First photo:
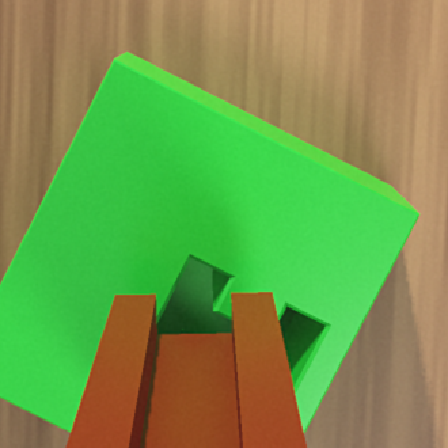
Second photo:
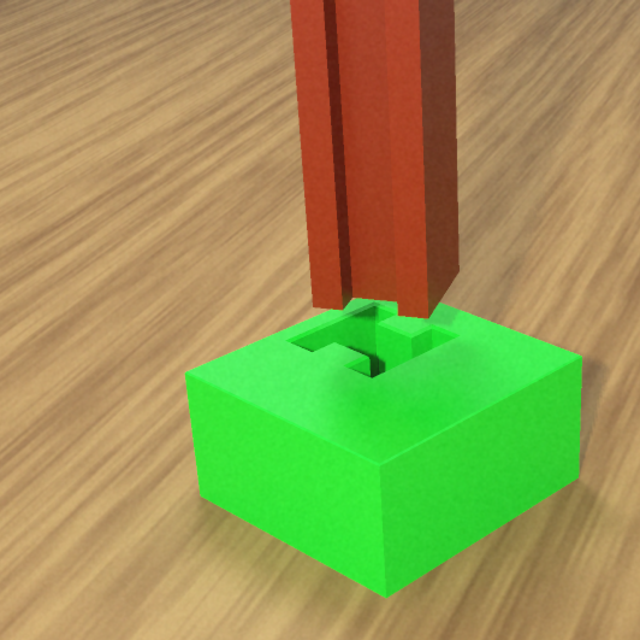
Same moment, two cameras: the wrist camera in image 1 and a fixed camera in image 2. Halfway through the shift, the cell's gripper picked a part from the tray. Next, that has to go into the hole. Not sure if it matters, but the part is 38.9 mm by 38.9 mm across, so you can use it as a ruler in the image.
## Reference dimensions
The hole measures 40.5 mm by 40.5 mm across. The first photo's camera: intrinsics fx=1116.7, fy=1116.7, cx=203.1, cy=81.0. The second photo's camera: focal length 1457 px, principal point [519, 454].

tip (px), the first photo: [195, 370]
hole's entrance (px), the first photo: [224, 359]
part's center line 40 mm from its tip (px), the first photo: [193, 431]
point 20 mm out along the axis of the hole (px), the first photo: [225, 384]
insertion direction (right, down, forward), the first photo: [0.00, -0.07, 1.00]
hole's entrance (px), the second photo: [373, 338]
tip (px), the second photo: [388, 289]
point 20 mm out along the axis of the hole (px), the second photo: [370, 284]
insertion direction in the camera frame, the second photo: [0.00, 0.86, 0.51]
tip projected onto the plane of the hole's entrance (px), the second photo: [390, 345]
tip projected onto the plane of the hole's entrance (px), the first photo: [196, 345]
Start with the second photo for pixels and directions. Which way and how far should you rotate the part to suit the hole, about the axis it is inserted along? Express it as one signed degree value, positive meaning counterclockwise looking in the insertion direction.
-28°
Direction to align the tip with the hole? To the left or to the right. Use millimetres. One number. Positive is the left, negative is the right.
+5.8
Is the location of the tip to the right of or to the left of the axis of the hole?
right
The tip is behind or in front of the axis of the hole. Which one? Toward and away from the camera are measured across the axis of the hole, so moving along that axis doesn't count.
in front
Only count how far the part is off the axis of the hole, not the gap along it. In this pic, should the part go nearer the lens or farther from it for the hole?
Farther
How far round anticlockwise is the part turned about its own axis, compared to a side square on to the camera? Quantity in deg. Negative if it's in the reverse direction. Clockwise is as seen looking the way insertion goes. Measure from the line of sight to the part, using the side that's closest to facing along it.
-18
